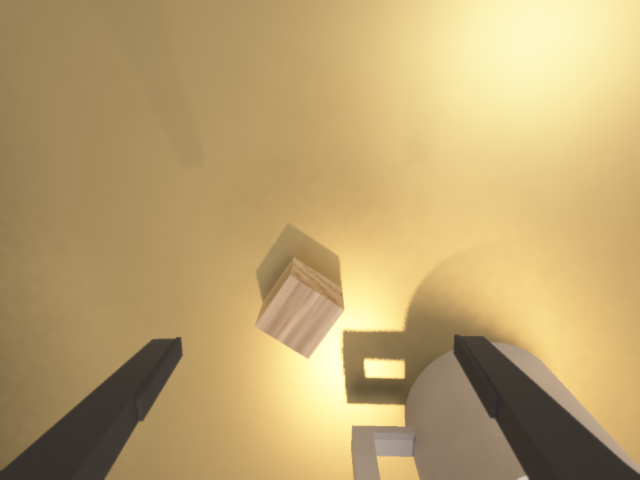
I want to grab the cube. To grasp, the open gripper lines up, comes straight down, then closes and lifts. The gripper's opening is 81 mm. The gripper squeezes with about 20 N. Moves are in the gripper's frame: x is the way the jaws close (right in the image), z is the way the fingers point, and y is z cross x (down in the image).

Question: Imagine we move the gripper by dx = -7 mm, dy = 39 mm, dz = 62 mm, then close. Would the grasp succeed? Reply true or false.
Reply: false

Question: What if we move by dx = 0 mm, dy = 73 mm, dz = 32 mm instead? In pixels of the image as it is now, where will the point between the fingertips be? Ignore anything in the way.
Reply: (321, 476)
